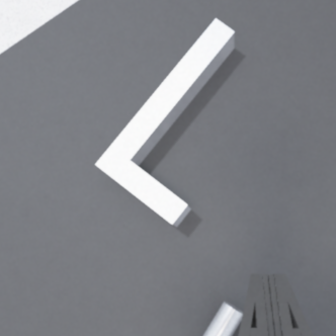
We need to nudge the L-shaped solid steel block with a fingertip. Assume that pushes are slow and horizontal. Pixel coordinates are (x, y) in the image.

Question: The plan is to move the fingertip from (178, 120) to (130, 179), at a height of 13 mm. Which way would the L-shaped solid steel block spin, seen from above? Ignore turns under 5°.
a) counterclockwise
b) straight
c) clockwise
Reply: b
